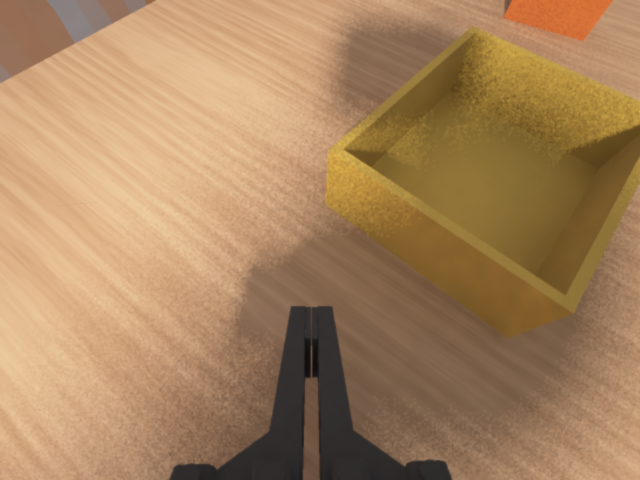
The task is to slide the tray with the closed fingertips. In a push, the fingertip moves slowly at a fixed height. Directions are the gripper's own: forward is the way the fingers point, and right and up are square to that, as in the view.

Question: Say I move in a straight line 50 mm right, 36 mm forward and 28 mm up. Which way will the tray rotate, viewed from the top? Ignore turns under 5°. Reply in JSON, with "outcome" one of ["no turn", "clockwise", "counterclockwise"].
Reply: {"outcome": "no turn"}

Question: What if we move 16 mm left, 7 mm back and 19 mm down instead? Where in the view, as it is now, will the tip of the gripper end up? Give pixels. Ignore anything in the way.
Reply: (266, 382)

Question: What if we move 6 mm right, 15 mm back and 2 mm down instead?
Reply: (330, 362)

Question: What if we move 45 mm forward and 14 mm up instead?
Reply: (311, 236)
